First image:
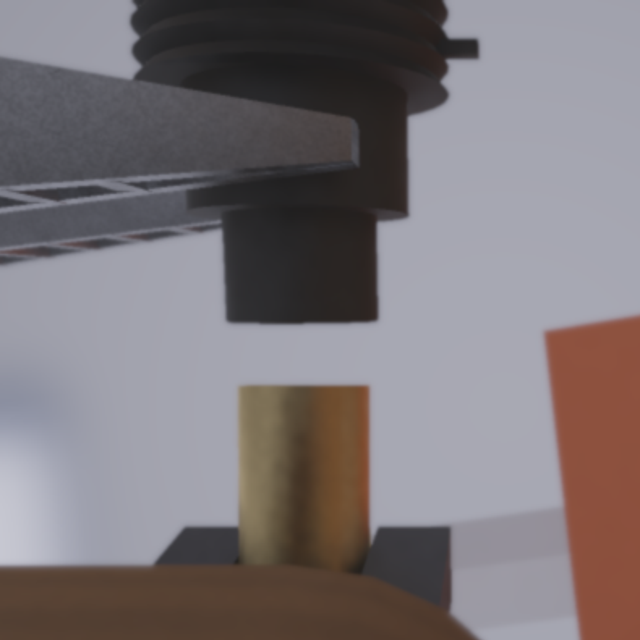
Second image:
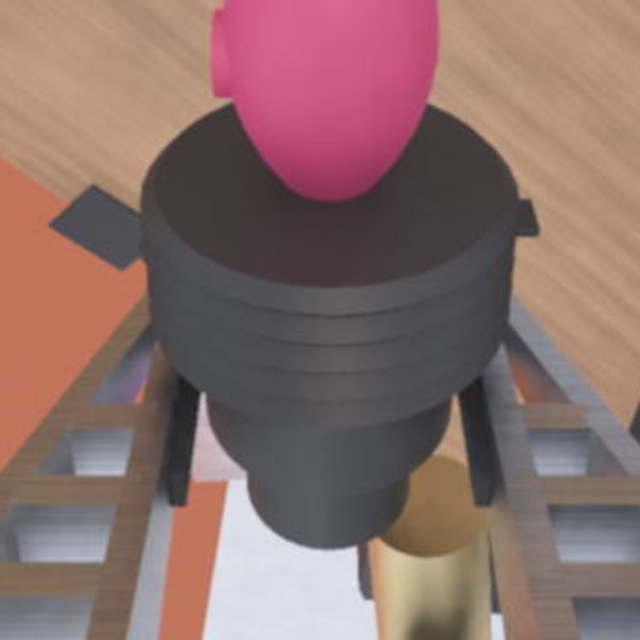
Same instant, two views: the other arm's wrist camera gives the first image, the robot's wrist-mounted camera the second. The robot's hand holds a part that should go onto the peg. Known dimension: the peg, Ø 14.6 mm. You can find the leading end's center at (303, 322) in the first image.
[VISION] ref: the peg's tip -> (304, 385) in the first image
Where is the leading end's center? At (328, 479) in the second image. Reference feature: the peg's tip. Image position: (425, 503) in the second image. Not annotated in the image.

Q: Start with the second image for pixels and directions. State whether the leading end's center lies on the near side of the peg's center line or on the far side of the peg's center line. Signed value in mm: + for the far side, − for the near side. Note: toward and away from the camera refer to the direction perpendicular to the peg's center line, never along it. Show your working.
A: The second image: leading end at (328, 479), peg at (425, 503)
The first image: leading end at (303, 322), peg at (304, 385)
Let g be the gap along the axis, d the offset away from the second image's camera, and s the offset to the right in the second image
s ≈ -11.1 mm
In the second image it looks 2.8 mm out along the axis: 0.64 g + 0.77 d + 0.05 s = 2.8
In the first image it looks 7.9 mm out along the axis: 1.0 g - 0.01 s = 7.9
Solving: g = 7.8 mm, d = -2.1 mm
So: -2.1
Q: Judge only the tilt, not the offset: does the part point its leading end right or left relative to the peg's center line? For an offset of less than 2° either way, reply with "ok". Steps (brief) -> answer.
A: Leading end at (328, 479)
50 mm back along its center line: (330, 102)
If it were straight, that would be at (283, 103)
The difference has a component of 46.4 px right
At about 10.55 px/mm, that's 46.4 / 10.55 = 4.4 mm
Its rear end leans asin(4.4 / 50) = 5° that way, so its leading end points left
So: Left
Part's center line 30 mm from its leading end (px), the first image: (296, 74)
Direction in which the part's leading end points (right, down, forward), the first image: [0.00, 0.99, 0.12]
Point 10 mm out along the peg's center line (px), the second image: (421, 441)
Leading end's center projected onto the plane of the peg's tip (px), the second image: (334, 526)
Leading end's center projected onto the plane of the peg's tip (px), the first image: (304, 384)
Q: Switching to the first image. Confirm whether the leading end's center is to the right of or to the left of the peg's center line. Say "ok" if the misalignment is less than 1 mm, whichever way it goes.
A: ok
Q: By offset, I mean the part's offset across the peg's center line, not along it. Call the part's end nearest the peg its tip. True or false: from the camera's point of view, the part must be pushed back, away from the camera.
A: False
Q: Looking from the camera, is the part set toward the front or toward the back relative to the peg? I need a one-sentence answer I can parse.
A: It is set toward the back.
